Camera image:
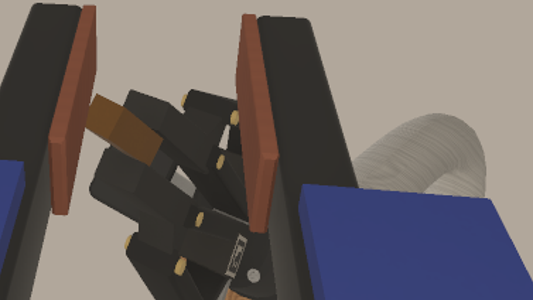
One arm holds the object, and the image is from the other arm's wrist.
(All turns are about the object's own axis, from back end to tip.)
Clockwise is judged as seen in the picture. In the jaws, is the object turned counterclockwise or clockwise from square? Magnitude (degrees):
5.7° clockwise

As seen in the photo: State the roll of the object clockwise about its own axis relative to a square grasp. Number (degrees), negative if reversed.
5.7
